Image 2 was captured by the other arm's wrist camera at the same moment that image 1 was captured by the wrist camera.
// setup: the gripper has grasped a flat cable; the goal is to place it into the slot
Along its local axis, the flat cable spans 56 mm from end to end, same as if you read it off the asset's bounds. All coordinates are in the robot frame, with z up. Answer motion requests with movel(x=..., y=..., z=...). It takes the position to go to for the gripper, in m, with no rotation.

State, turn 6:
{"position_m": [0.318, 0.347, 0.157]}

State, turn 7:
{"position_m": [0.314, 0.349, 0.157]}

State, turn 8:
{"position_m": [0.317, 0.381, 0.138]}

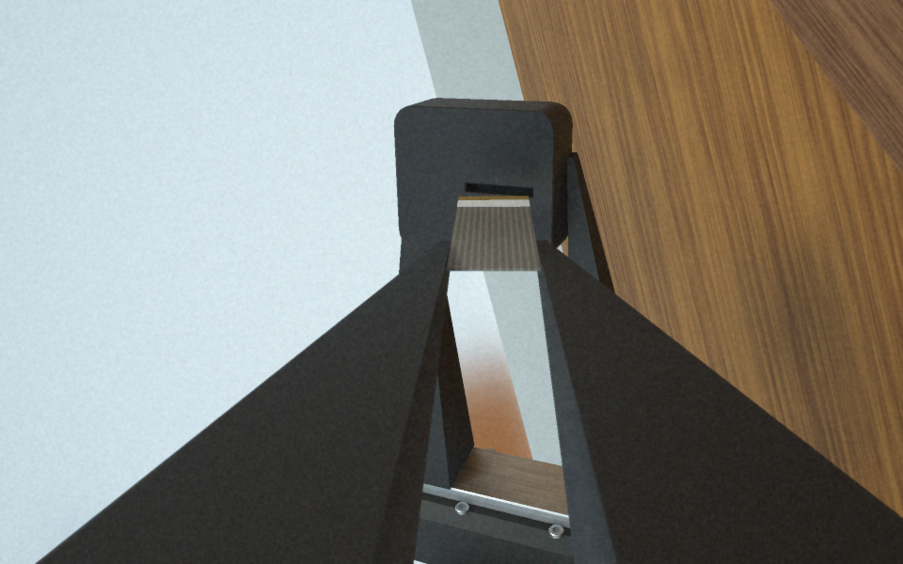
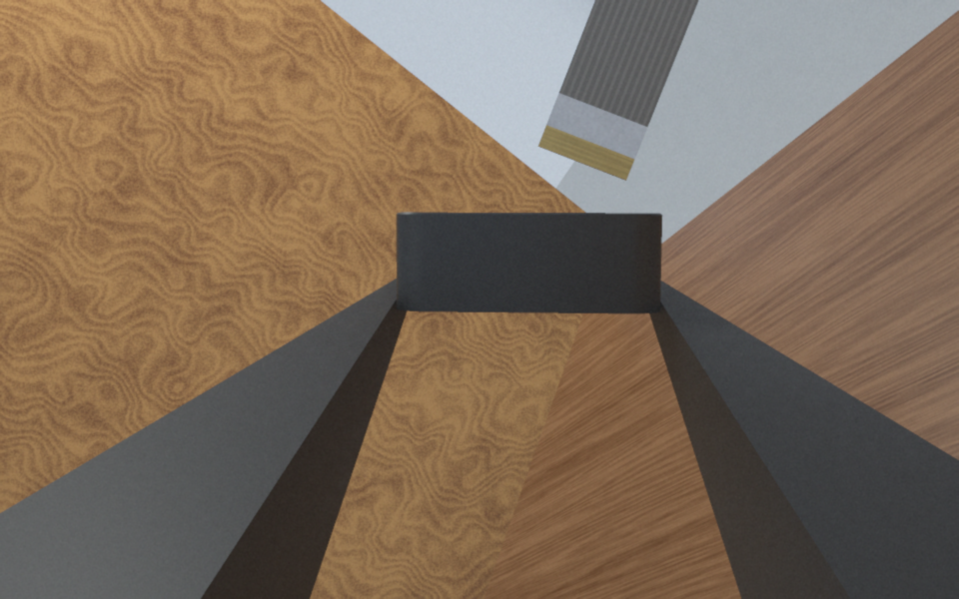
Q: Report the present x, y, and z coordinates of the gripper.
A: [0.317, 0.381, 0.138]
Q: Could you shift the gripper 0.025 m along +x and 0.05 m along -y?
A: movel(x=0.342, y=0.331, z=0.138)
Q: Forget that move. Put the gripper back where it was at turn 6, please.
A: movel(x=0.318, y=0.347, z=0.157)
